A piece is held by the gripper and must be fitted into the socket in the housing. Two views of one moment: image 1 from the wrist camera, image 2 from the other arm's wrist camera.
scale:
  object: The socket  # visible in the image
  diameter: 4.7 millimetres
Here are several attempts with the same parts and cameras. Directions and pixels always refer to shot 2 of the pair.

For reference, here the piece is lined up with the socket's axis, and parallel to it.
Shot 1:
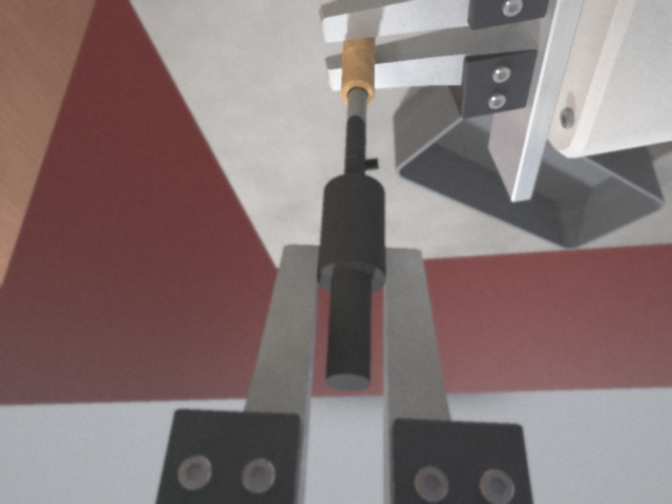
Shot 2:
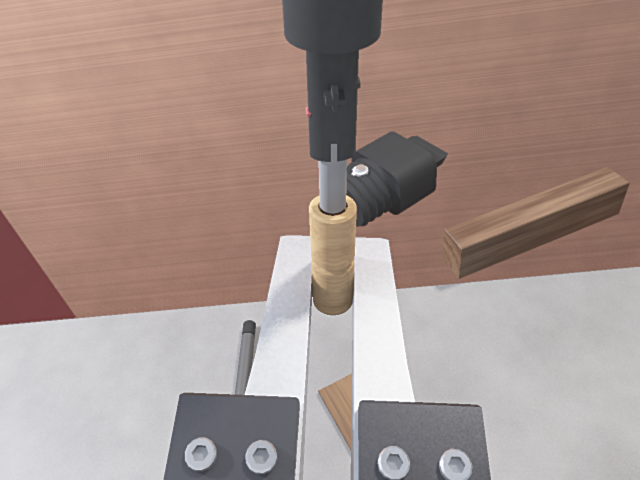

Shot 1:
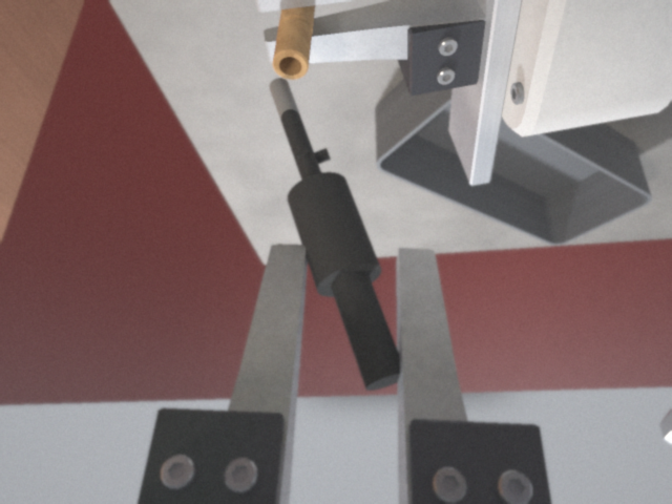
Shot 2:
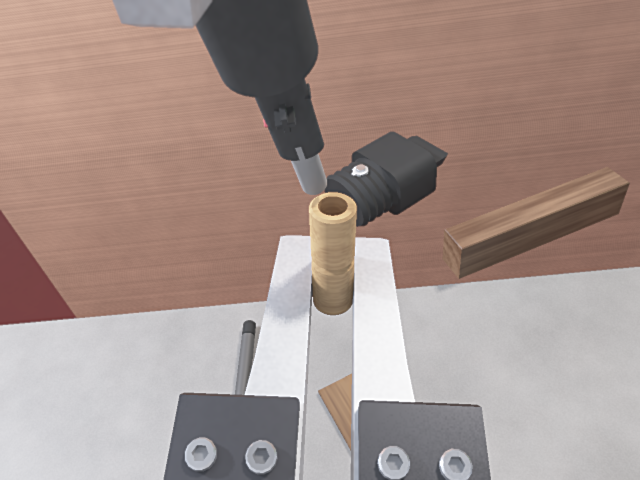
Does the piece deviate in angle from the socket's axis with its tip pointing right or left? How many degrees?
right, 10°
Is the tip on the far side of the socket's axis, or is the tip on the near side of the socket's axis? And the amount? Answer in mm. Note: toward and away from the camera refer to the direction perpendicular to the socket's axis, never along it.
far side, 3 mm
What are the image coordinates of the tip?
(314, 184)
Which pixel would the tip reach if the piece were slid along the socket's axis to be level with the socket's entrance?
(314, 194)
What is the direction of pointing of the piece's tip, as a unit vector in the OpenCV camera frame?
[0.19, 0.45, 0.87]
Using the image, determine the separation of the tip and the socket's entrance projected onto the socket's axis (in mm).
2 mm

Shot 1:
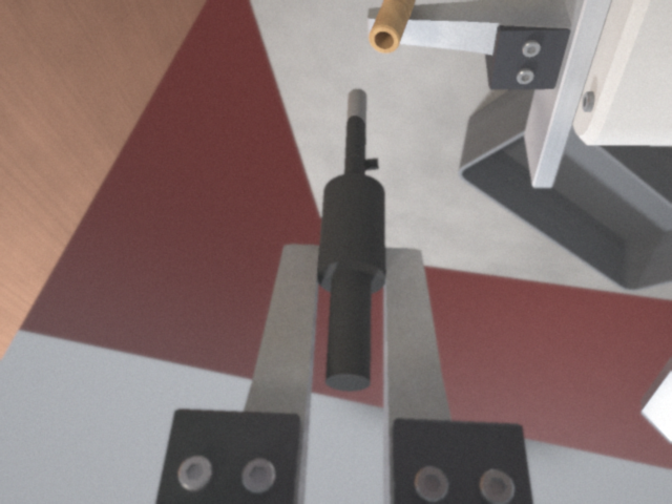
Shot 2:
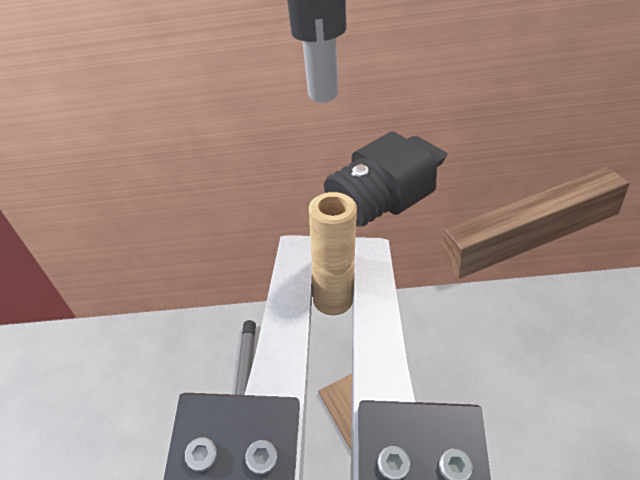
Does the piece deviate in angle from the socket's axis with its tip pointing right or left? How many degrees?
right, 2°
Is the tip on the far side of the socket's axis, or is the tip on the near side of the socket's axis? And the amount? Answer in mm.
far side, 1 mm
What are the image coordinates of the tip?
(323, 92)
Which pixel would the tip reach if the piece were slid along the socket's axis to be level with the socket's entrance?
(325, 200)
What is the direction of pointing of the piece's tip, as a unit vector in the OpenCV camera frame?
[0.07, 0.54, 0.84]
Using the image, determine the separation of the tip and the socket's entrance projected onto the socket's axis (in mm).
19 mm

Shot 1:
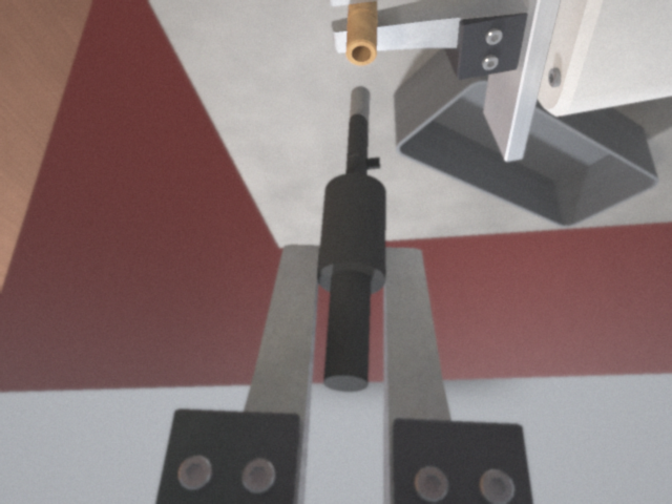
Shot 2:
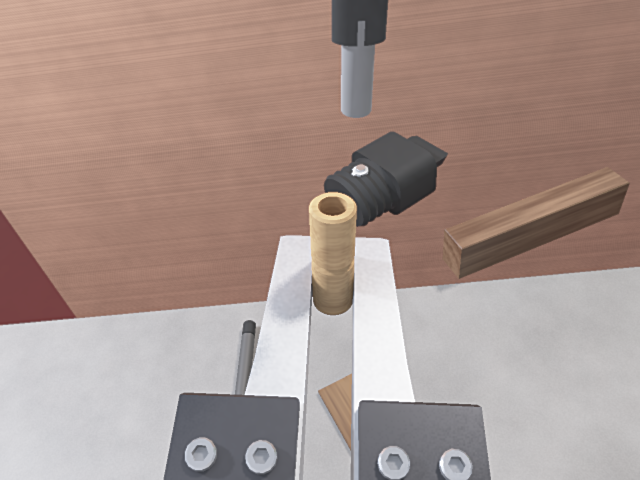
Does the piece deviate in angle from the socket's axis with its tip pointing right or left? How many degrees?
0°
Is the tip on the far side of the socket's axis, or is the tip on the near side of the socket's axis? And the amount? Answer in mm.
0 mm
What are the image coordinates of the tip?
(356, 110)
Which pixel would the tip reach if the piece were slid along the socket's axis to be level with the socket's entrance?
(353, 207)
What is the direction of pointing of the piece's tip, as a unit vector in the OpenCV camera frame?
[0.02, 0.73, 0.68]
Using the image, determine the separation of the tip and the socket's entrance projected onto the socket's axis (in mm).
17 mm

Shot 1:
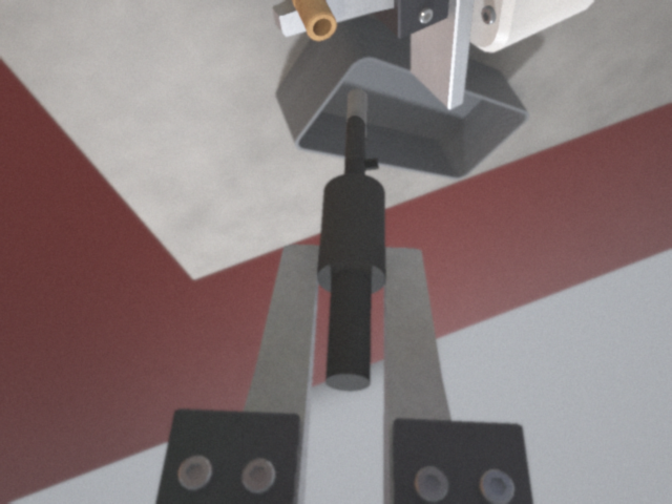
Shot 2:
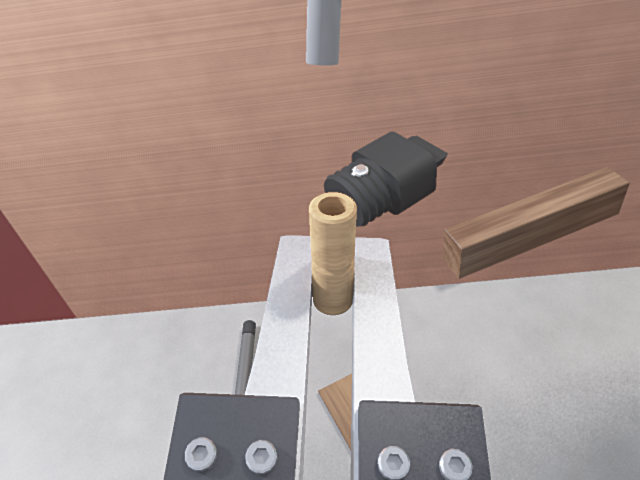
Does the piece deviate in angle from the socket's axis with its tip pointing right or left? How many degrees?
left, 3°
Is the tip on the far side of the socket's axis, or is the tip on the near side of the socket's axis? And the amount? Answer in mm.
0 mm
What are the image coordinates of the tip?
(322, 63)
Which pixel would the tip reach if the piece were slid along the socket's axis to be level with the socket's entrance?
(324, 207)
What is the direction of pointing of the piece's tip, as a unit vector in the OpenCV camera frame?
[-0.03, 0.92, 0.40]
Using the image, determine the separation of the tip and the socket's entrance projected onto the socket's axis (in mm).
24 mm
